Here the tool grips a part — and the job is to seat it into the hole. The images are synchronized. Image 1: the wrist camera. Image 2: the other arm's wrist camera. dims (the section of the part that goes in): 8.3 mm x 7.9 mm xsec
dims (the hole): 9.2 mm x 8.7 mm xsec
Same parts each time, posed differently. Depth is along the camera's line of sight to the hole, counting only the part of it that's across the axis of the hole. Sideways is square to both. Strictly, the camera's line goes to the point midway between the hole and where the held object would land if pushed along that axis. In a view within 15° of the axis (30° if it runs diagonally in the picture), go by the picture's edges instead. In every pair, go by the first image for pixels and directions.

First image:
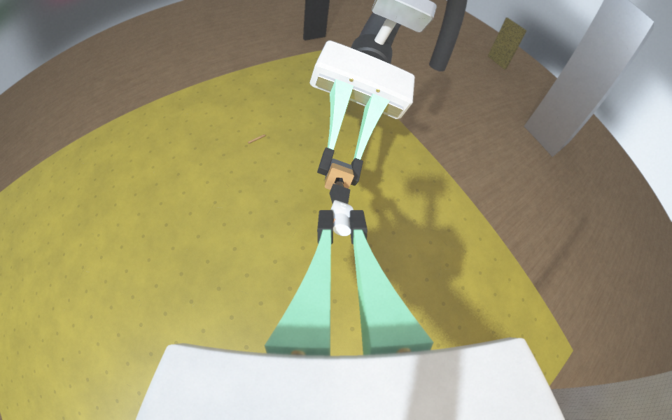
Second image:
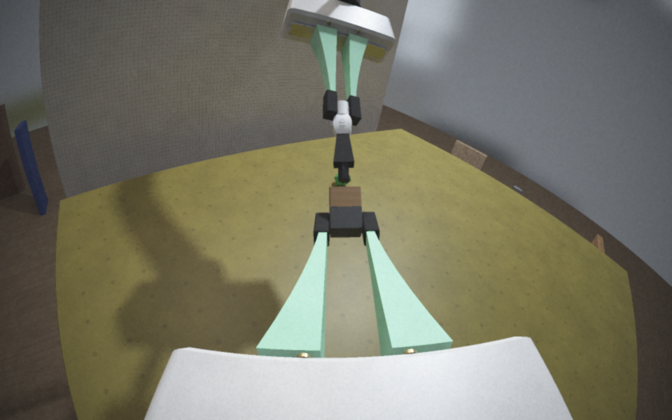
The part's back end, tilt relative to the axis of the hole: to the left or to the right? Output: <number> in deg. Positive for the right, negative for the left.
0

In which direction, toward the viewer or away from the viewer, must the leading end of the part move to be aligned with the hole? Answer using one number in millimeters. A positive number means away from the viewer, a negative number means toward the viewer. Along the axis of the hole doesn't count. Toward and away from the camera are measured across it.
0.3

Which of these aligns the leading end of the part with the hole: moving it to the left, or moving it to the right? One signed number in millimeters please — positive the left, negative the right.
0.1

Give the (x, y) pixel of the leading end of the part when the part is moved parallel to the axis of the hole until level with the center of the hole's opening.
(339, 181)

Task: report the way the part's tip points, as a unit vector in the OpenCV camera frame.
[-0.01, -0.45, 0.89]

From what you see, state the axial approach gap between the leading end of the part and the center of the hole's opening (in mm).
9.9 mm

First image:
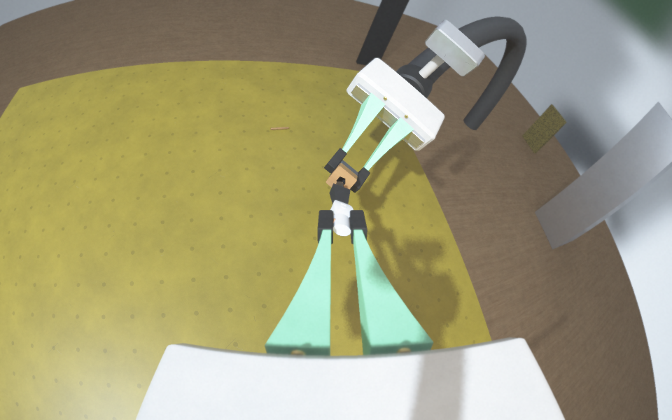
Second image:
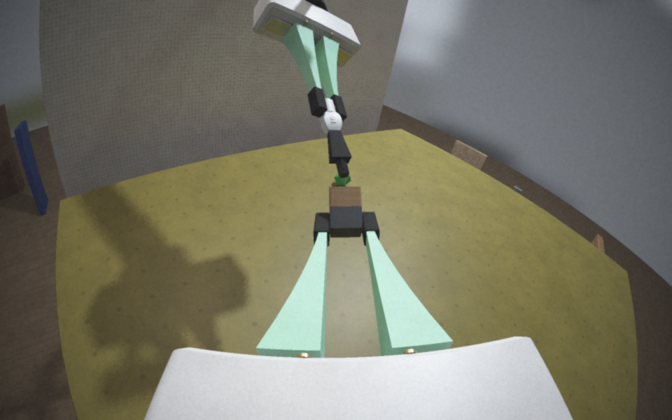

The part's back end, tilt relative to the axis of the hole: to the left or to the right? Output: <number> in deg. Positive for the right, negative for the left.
9

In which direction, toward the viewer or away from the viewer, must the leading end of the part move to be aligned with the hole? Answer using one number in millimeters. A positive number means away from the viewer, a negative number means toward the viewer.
0.1

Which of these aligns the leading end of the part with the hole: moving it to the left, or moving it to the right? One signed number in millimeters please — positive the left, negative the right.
0.0

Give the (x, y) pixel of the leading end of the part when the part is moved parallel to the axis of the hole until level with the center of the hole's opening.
(341, 181)

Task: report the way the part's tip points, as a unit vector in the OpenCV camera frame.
[-0.01, -0.45, 0.89]

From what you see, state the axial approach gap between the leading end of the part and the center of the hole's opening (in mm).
14.5 mm
